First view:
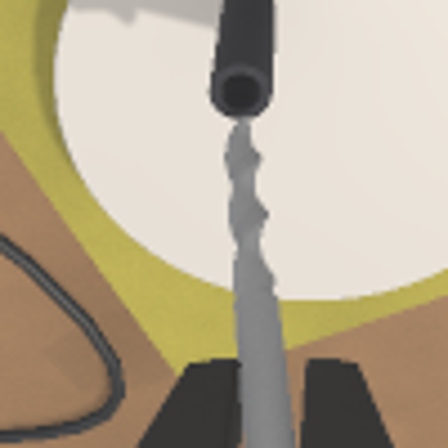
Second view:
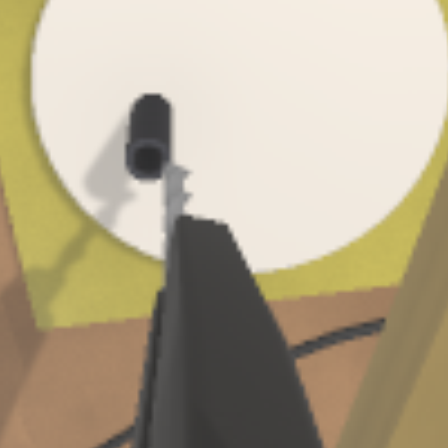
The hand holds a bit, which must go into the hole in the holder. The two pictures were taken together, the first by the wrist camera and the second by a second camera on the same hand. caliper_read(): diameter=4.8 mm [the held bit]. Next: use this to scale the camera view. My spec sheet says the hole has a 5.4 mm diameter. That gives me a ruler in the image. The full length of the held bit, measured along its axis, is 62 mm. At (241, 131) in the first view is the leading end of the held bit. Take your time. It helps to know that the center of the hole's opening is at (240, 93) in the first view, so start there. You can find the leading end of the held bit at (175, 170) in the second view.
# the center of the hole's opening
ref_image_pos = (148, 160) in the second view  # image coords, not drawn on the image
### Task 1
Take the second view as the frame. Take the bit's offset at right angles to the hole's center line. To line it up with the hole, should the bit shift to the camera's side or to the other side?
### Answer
the camera's side

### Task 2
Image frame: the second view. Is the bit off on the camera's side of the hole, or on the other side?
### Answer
the other side

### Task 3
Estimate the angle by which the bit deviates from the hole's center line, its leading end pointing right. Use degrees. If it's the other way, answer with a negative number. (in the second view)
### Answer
-1

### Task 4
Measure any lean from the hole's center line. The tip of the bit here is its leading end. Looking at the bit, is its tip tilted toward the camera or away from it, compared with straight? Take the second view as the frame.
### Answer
away
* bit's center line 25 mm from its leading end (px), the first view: (251, 248)
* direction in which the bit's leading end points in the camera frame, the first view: [-0.16, -0.62, 0.76]
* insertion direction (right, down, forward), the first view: [-0.08, -0.63, 0.77]
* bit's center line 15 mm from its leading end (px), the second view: (177, 199)
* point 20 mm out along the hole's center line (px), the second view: (145, 207)
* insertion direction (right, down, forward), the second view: [-0.04, -0.51, 0.86]
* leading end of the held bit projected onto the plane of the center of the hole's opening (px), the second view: (175, 167)
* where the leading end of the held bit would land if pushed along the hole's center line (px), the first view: (242, 125)

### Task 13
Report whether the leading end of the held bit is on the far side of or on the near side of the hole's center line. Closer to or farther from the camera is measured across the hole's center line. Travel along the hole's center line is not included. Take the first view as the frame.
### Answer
far side

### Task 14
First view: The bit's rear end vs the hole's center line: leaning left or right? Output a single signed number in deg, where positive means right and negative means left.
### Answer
5

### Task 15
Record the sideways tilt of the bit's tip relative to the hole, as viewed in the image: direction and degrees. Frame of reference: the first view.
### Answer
Left, 5°
